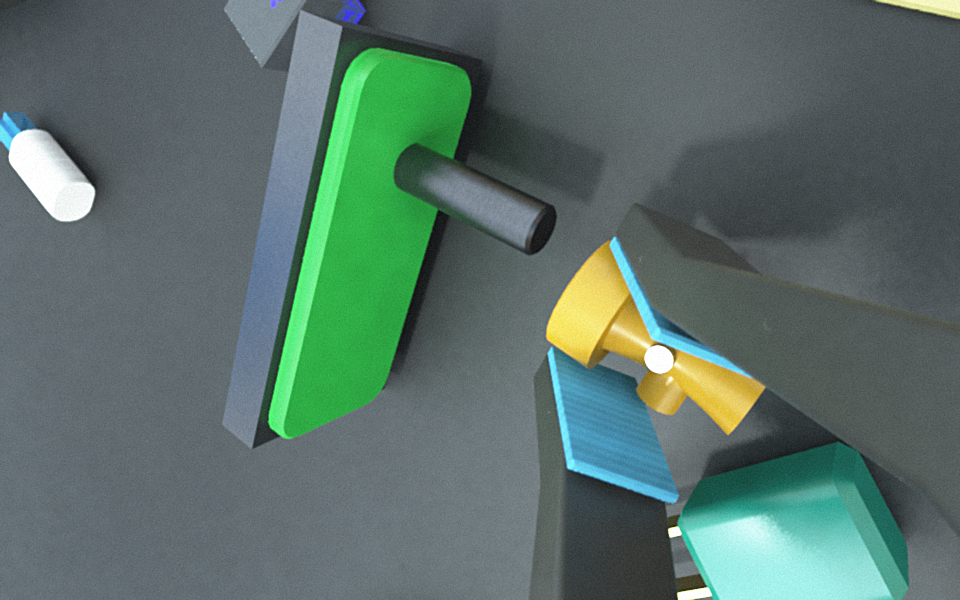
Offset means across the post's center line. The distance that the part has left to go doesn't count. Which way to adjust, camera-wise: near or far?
Near.

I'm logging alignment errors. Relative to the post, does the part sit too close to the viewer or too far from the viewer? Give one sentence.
It sits too far from the viewer.

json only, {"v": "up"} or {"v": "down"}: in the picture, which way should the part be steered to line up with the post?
{"v": "up"}

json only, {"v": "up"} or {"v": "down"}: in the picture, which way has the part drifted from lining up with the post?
{"v": "down"}

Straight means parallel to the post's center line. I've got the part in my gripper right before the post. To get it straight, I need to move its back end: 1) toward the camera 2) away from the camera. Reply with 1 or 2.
1

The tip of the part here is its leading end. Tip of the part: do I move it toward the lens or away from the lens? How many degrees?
Away from the lens, 3°

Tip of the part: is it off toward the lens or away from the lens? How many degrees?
Toward the lens, 3°

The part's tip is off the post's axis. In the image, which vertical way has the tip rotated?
Up

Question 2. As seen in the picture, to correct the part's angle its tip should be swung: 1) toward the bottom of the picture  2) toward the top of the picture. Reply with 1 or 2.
1
